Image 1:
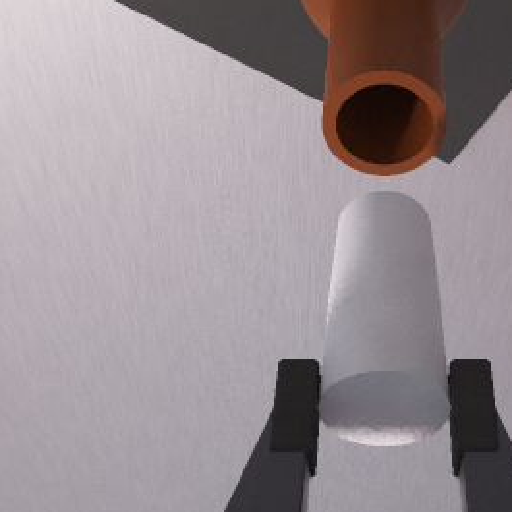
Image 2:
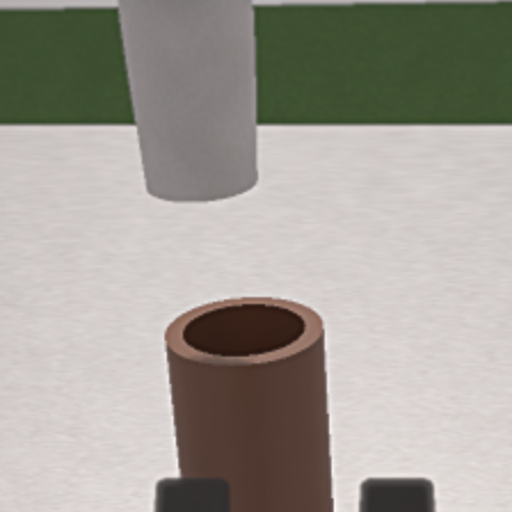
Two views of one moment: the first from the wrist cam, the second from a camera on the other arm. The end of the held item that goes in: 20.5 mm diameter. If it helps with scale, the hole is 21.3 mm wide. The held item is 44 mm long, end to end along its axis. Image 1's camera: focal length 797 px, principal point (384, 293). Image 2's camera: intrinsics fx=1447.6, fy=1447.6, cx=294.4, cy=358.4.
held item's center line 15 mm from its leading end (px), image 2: (193, 94)
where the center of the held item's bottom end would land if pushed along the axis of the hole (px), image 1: (384, 145)
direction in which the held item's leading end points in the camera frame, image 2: [0.06, 0.90, 0.44]
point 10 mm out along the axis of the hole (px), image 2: (239, 275)
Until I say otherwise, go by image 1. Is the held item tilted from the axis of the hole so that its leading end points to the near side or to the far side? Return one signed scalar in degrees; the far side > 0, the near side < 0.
0.0
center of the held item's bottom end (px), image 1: (384, 226)
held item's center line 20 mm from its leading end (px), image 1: (384, 300)
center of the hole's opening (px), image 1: (384, 126)
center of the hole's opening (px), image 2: (244, 329)
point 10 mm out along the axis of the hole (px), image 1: (384, 154)
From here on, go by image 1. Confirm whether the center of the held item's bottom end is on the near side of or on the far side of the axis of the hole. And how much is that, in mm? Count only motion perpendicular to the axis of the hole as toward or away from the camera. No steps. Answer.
5.0 mm to the far side
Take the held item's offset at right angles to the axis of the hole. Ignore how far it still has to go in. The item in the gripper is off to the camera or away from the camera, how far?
Away from the camera, 5.0 mm.
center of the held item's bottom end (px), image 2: (202, 183)
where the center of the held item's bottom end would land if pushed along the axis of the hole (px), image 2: (215, 329)
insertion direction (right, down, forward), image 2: [0.06, 0.90, 0.44]
